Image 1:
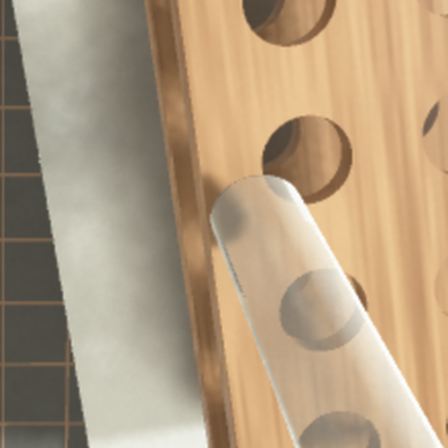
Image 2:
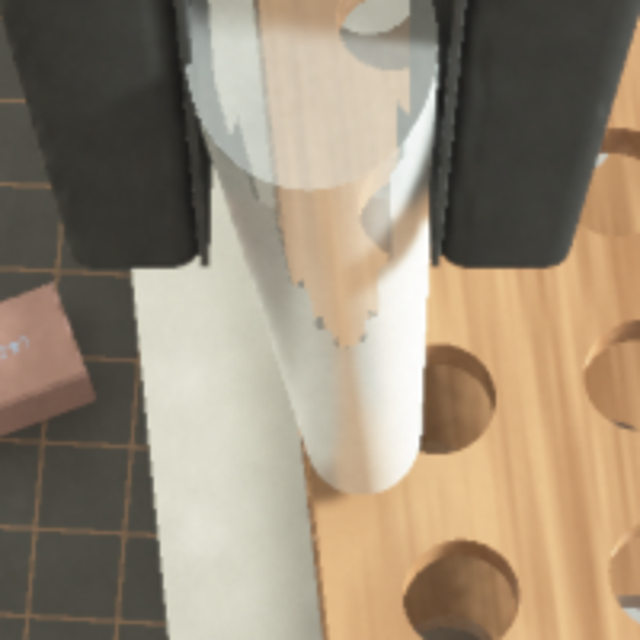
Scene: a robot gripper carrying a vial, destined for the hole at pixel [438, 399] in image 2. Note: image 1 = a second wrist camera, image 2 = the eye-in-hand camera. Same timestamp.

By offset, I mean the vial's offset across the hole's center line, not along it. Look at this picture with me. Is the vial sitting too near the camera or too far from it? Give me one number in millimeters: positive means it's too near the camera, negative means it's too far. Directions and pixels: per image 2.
+8 mm
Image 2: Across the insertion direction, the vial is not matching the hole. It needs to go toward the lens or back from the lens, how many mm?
Back from the lens, 8 mm.
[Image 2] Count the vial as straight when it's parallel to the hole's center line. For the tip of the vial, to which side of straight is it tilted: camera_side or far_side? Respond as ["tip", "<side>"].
["tip", "far_side"]
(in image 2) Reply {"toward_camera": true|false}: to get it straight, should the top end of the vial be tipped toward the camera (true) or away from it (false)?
{"toward_camera": false}
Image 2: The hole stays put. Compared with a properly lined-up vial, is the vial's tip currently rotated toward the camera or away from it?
The tip is rotated 16° away from the camera.
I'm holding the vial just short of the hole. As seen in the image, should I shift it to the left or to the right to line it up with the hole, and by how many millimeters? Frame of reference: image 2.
To the right, 10 mm
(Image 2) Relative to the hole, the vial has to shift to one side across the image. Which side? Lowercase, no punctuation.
right
